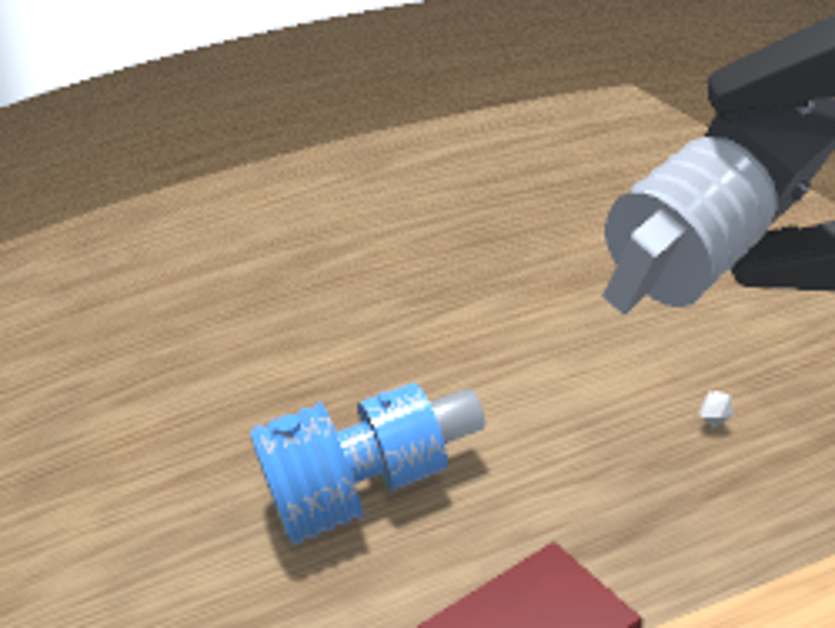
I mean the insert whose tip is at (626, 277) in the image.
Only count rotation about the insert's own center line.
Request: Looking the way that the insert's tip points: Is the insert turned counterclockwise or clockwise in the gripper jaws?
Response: counterclockwise
